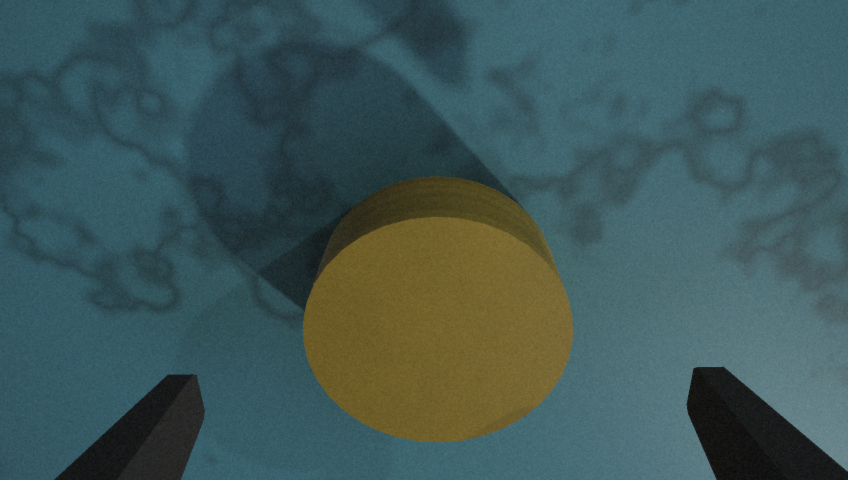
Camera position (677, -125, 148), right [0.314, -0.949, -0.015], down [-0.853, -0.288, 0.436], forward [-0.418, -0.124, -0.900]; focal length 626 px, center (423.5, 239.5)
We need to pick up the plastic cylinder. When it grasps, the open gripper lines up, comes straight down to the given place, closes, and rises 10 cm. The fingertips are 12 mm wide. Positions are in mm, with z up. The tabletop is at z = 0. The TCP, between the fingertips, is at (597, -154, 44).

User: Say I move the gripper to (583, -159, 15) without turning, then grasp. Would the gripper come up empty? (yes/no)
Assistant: no

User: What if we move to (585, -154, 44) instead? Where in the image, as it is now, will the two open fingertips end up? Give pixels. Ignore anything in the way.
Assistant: (191, 433) and (662, 428)

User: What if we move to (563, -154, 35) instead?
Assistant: (190, 472) and (606, 468)

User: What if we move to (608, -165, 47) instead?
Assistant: (258, 377) and (774, 370)

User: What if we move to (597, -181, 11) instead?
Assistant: (343, 337) and (736, 331)

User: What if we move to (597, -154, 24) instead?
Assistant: (225, 338) and (656, 332)
